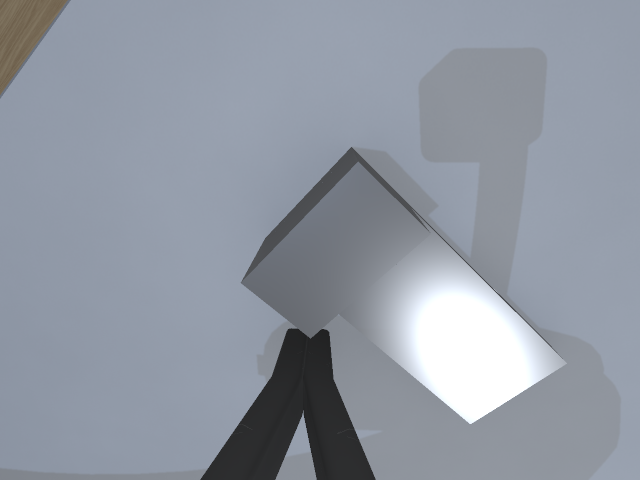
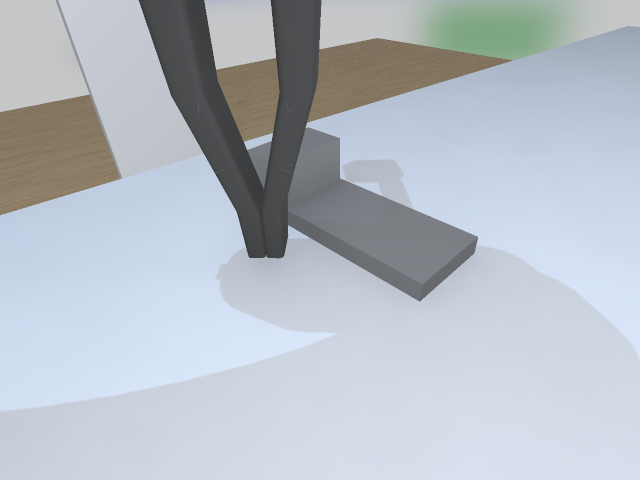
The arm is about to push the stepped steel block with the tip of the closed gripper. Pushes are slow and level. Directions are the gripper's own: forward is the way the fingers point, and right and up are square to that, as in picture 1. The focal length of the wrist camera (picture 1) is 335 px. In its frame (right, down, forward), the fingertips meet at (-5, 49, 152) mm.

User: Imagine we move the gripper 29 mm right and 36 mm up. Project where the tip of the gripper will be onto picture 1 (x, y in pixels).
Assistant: (378, 280)

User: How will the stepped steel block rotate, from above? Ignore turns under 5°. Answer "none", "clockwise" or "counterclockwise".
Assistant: none

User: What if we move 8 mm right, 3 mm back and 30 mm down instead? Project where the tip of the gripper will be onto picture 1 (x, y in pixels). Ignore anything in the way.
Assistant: (325, 405)

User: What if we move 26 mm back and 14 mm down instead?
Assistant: (303, 421)

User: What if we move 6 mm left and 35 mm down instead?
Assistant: (296, 406)

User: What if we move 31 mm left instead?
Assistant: (241, 347)
